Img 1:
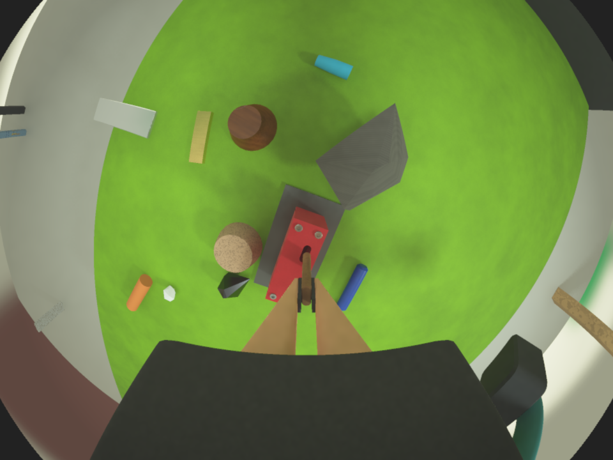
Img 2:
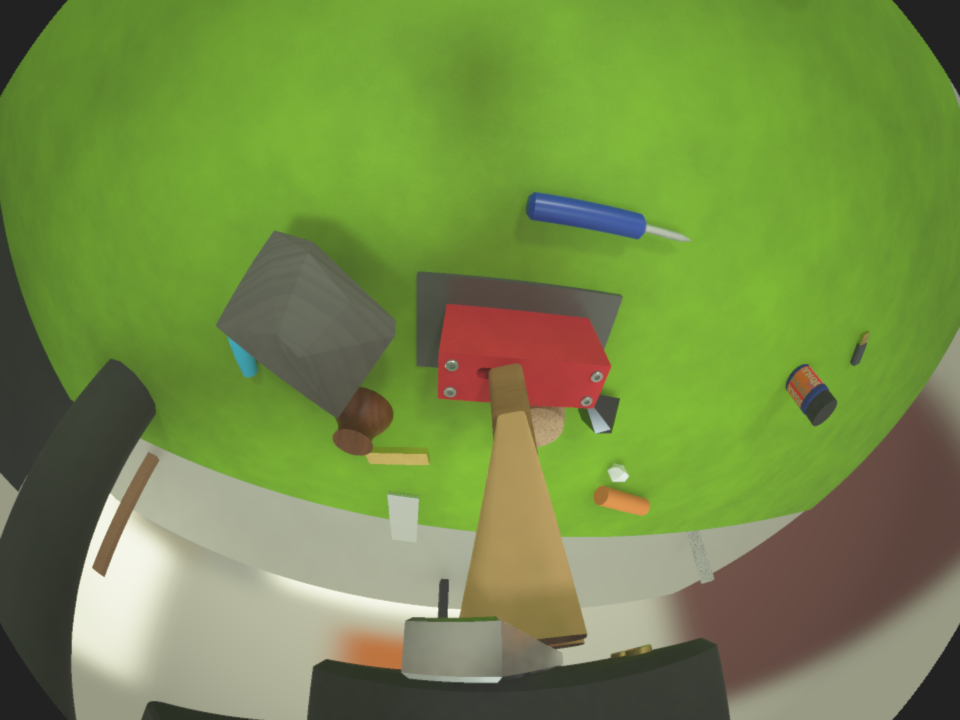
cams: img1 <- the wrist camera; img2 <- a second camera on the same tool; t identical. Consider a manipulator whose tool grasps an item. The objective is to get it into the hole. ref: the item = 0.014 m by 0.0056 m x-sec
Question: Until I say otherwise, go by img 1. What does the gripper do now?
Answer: Turn the item 20° clockwise, as seen from its back end. Move the item 1.1 mm left and 5.0 mm towards the camera. Then push it straight in.
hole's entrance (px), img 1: [305, 254]
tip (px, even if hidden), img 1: [306, 260]
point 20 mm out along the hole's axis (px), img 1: [305, 266]
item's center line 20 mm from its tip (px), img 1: [306, 274]
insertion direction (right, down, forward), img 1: [0.00, -0.31, 0.95]
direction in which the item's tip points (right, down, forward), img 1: [0.01, -0.33, 0.94]
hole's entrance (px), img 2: [493, 374]
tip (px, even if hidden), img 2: [505, 370]
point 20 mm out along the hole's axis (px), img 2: [495, 409]
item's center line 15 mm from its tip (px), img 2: [508, 395]
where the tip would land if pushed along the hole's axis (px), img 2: [505, 369]
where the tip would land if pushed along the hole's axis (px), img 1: [306, 260]

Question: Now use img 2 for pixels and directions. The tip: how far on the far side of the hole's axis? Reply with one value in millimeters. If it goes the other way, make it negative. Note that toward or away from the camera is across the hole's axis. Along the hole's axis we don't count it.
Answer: -1.9

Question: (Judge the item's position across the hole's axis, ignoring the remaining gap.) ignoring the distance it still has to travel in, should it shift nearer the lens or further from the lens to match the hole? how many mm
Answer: further from the lens, 1.9 mm
